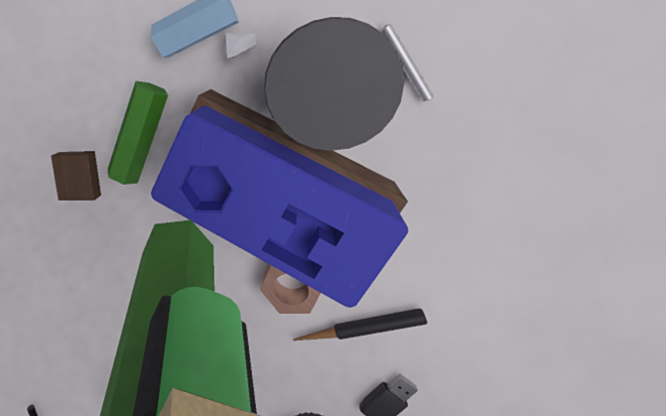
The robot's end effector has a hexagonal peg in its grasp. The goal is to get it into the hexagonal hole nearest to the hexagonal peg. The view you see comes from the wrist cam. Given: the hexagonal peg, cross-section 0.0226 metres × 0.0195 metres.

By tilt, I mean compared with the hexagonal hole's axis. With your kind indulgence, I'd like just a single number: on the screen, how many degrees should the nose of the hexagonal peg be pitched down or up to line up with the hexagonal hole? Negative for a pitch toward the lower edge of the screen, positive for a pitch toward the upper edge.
-6°
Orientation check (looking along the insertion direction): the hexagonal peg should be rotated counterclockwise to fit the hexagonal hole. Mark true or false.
False
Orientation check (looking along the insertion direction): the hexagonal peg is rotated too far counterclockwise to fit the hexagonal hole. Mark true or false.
True
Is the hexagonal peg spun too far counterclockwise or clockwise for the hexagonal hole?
Counterclockwise
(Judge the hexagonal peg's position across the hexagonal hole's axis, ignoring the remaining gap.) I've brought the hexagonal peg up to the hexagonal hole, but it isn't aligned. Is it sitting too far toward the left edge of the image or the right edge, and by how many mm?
The right edge, 7.6 mm
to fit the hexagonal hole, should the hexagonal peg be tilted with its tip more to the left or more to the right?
right
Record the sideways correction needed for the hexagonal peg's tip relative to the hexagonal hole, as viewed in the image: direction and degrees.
Right, 13°
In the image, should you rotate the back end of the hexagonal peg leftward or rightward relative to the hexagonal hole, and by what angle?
Leftward, 13°
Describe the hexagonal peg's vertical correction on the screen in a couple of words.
Move it down
